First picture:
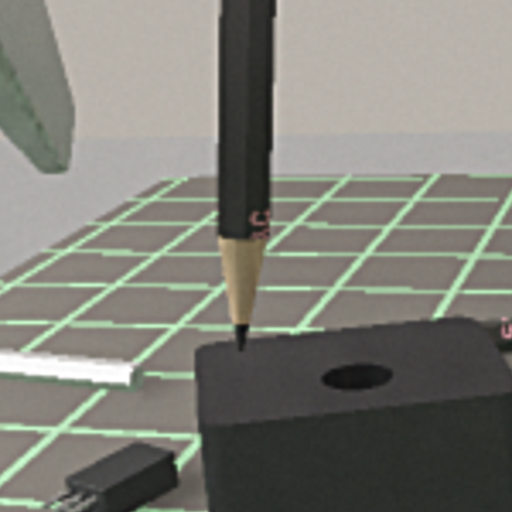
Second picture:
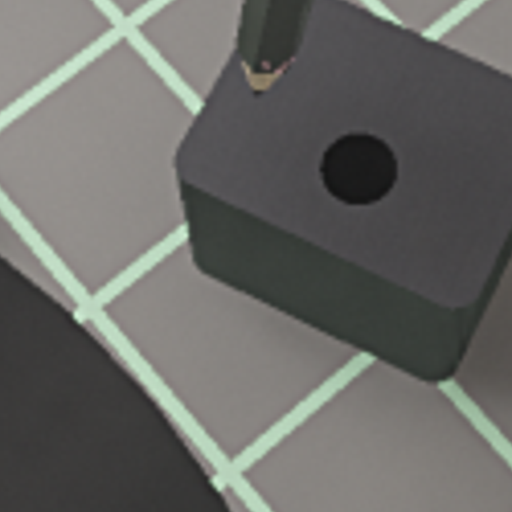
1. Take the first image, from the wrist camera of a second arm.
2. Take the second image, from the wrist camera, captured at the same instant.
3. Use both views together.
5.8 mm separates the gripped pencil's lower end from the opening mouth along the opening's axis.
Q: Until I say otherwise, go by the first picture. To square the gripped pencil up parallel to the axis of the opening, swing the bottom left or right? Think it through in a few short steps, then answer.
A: Bottom at (240, 350)
50 mm back along its center line: (247, 24)
If it were straight, that would be at (207, 26)
The difference has a component of 39.1 px right
At about 6.93 px/mm, that's 39.1 / 6.93 = 5.6 mm
Its tail end leans asin(5.6 / 50) = 6° that way, so its bottom points left
=> Right
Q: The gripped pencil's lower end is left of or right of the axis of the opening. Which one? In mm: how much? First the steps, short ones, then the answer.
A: Bottom at (240, 350), opening at (357, 376)
Gap along the axis ≈ 5.8 mm
Pushed straight in, it lands at (244, 384)
Its miss has a component of 113.5 px left
Scale that way ≈ 6.36 px/mm
Offset = 113.5 / 6.36 = 17.8 mm
=> Left, 17.8 mm
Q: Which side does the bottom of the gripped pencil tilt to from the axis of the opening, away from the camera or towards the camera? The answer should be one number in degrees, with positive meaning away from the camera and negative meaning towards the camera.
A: -1
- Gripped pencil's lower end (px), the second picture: (256, 93)
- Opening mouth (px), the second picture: (359, 169)
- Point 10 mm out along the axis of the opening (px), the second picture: (360, 144)
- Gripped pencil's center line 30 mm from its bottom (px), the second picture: (275, 15)
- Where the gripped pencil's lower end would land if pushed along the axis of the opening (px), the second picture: (257, 107)
